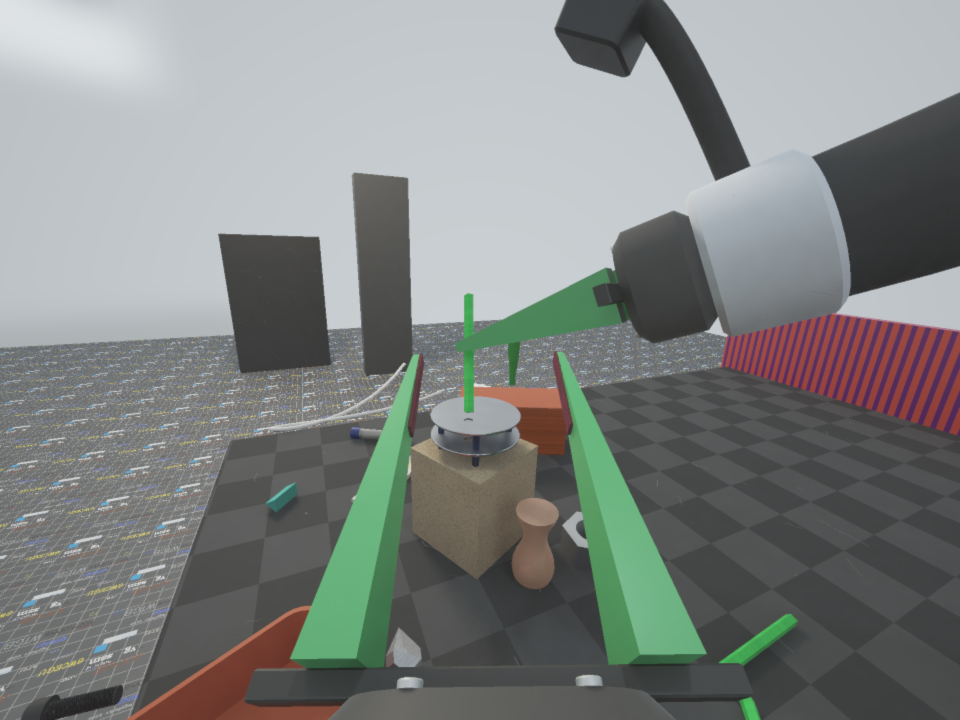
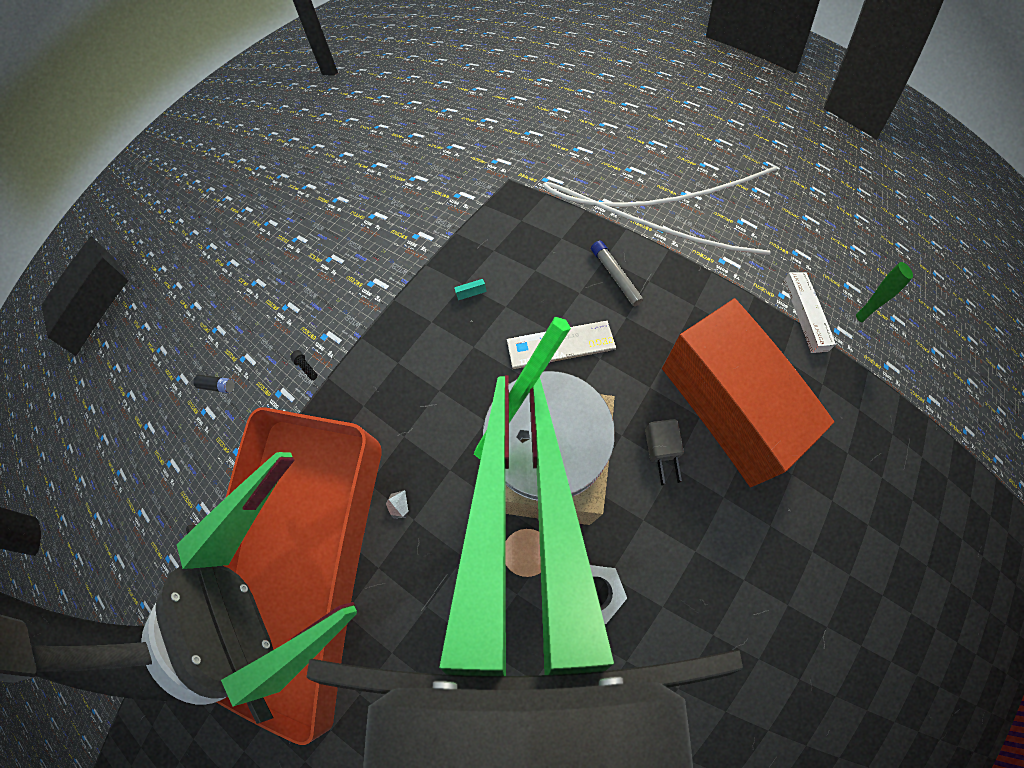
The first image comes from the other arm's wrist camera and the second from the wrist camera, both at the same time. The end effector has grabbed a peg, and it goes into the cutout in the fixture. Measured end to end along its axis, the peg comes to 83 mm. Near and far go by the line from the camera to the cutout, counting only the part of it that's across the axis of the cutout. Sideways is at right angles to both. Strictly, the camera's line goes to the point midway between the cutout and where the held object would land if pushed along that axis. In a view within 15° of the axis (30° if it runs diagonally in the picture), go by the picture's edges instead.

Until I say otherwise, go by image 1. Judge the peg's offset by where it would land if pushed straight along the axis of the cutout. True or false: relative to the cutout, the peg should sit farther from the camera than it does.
True
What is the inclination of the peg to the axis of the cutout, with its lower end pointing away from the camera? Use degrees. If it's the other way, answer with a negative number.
-33
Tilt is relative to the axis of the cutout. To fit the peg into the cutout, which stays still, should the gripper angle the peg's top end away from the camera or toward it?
Angle the top end 33 degrees toward the camera.
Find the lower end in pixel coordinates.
(469, 412)
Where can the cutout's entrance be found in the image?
(468, 419)
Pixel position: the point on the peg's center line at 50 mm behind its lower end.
(469, 338)
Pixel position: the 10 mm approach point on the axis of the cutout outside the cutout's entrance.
(468, 406)
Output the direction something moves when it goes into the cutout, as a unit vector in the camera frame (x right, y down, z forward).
[-0.03, 0.96, 0.29]
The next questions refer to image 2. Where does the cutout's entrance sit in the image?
(523, 435)
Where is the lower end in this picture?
(480, 453)
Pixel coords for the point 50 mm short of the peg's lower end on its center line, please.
(523, 385)
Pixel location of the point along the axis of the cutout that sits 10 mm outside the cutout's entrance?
(522, 429)
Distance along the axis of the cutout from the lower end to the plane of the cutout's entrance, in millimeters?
16.4 mm
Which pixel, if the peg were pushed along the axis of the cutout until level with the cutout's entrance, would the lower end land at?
(485, 461)
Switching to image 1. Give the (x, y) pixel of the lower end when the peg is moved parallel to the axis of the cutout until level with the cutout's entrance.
(469, 434)
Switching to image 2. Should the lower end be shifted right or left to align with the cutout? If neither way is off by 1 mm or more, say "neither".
right
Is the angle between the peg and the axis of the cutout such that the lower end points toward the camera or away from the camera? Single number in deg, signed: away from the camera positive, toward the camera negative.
-9
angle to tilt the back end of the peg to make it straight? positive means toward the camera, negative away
+9°
